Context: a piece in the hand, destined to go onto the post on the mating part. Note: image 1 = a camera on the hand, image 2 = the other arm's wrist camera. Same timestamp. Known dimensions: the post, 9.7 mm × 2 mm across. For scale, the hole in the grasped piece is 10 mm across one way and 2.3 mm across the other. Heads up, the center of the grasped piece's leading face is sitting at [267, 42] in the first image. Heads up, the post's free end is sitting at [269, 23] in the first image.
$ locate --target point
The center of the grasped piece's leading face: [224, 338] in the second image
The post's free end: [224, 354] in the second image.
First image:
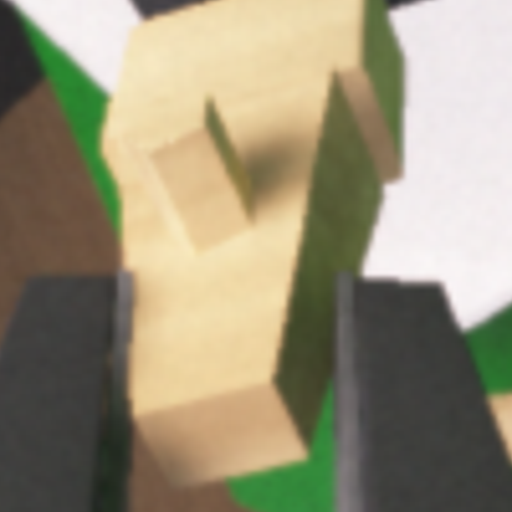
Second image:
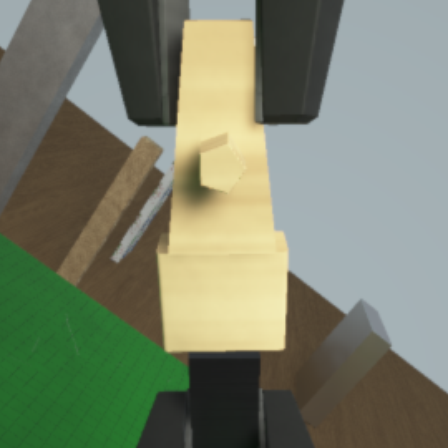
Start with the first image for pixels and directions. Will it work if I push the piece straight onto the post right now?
Yes. It's lined up and straight, so slide it straight on.

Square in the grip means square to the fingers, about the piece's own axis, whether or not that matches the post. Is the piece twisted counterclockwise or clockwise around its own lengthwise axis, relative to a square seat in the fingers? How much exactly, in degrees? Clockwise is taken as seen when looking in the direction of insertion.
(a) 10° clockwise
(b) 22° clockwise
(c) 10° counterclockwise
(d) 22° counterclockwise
d

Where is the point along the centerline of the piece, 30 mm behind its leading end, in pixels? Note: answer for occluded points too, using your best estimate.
[230, 350]

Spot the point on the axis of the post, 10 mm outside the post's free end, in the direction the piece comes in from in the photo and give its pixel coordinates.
[258, 107]

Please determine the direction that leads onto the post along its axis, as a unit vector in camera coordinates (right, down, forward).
[0.07, -0.58, 0.81]

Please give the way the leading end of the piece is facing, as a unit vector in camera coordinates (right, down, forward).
[0.06, -0.59, 0.81]

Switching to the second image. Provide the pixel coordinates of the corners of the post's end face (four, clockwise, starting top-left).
[188, 351], [259, 350], [260, 357], [187, 358]

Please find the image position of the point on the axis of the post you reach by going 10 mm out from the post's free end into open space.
[223, 285]

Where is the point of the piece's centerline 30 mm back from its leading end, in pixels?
[219, 88]

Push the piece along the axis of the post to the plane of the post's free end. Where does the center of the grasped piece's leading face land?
[224, 354]

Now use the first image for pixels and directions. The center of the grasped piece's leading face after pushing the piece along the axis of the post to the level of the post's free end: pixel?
[269, 23]
